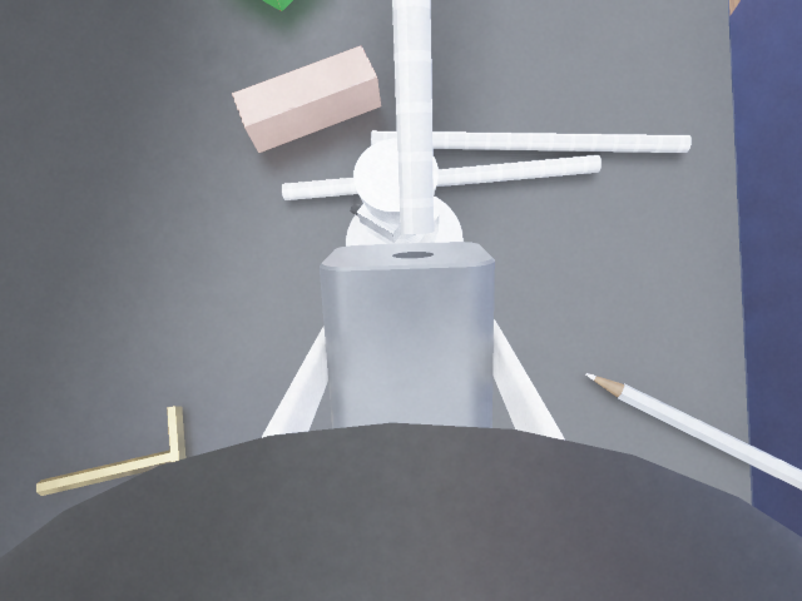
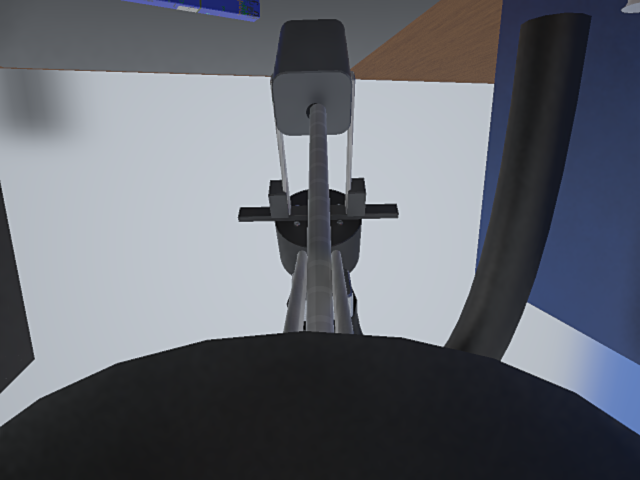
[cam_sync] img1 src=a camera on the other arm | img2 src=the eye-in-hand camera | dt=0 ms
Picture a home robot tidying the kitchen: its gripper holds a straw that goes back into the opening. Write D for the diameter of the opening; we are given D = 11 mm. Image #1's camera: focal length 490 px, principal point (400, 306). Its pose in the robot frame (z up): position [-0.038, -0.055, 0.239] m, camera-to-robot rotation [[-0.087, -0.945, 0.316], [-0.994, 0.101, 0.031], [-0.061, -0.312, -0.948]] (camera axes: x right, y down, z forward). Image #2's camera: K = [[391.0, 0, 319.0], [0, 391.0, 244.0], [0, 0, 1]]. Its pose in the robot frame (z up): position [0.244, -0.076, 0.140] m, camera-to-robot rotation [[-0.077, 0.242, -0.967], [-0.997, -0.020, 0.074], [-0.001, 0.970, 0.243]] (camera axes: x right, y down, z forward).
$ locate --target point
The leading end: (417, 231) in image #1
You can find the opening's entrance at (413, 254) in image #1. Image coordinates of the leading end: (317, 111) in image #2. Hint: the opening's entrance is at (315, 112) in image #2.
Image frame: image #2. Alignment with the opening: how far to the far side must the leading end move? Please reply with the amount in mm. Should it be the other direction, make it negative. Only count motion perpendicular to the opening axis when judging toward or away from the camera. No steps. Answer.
+4

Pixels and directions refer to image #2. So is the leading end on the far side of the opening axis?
no

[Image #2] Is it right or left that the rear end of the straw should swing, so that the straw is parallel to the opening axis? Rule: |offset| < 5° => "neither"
neither

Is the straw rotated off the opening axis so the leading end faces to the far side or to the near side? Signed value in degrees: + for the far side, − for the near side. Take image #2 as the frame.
-1

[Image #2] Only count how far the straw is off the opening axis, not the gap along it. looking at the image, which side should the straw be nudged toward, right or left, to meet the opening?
left

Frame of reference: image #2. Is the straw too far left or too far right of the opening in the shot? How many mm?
Right, 1 mm
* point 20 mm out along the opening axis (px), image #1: (410, 175)
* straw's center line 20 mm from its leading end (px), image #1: (415, 152)
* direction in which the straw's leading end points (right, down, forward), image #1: [0.03, 0.96, 0.28]
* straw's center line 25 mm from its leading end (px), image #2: (318, 137)
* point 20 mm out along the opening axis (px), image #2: (315, 131)
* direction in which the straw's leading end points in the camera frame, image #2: [-0.01, -0.75, 0.66]
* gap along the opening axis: 6 mm
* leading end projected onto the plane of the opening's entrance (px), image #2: (317, 106)
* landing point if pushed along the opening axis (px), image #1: (417, 252)
